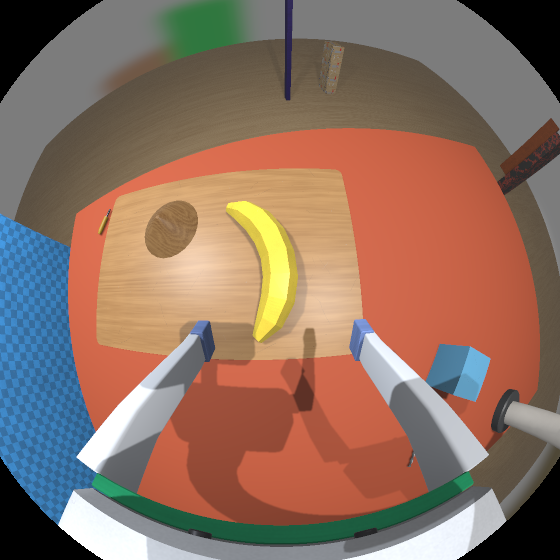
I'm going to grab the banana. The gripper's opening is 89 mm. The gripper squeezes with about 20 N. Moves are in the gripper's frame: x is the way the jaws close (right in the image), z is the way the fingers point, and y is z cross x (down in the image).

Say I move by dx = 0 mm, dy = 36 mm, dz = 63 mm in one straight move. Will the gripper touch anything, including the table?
No

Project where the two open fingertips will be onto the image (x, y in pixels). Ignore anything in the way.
[236, 330] and [327, 329]

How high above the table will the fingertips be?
15 mm
